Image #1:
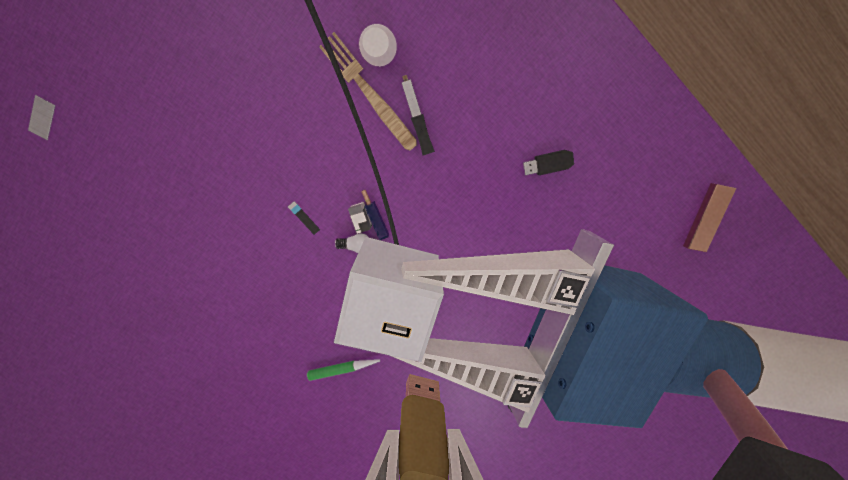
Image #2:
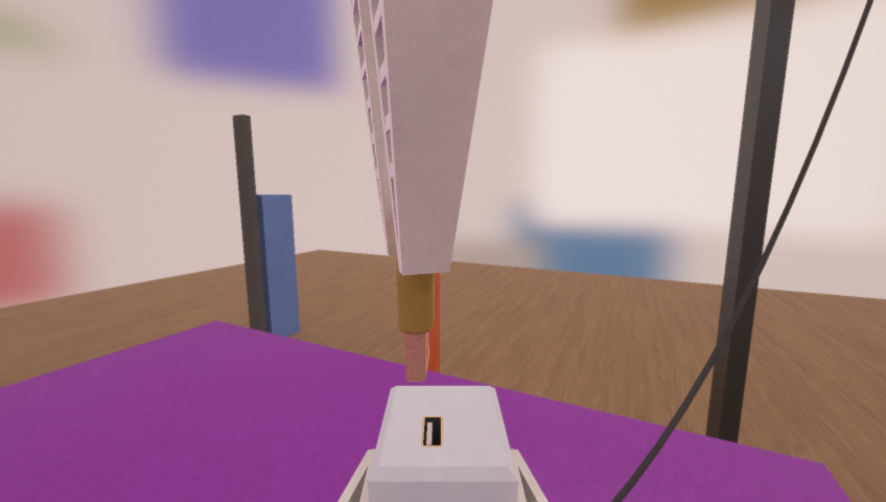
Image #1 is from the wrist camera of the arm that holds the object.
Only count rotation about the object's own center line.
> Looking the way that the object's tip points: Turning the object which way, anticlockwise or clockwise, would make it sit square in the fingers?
Anticlockwise

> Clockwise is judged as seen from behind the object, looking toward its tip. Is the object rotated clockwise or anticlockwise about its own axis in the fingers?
Clockwise

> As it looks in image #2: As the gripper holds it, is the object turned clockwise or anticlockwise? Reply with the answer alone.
Clockwise
